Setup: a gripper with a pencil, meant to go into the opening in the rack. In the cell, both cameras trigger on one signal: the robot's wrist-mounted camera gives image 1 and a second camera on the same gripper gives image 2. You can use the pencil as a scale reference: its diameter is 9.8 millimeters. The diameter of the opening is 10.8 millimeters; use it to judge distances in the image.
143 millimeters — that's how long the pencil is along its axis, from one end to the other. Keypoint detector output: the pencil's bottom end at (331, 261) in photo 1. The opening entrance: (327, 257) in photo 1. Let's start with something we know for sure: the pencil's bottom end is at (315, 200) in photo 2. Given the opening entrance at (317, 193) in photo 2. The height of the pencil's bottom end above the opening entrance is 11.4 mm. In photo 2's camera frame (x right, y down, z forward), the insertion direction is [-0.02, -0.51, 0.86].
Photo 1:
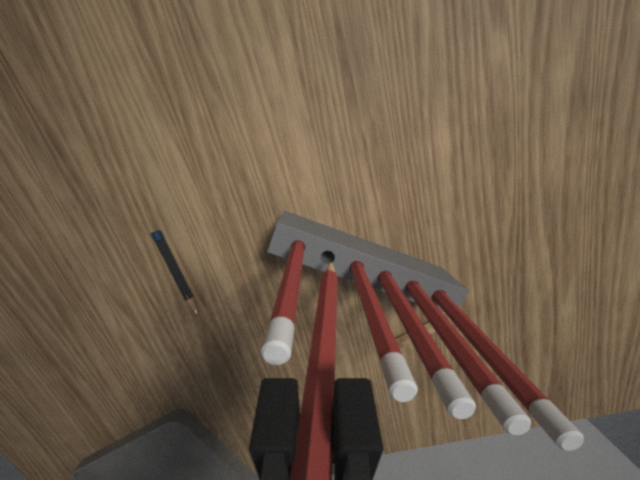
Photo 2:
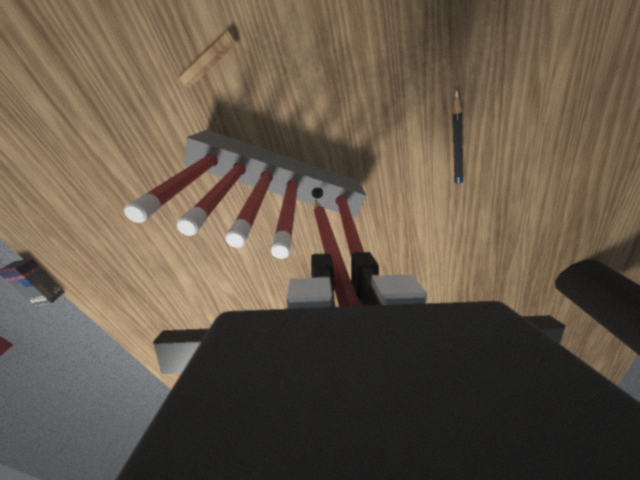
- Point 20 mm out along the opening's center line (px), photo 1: (329, 269)
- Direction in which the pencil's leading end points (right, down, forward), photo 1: [0.09, -0.30, 0.95]
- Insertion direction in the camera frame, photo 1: [0.00, -0.29, 0.96]
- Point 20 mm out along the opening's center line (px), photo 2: (318, 201)
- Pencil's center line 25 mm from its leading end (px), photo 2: (319, 212)
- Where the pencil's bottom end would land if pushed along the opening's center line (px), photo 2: (315, 195)
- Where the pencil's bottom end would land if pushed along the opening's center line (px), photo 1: (330, 254)
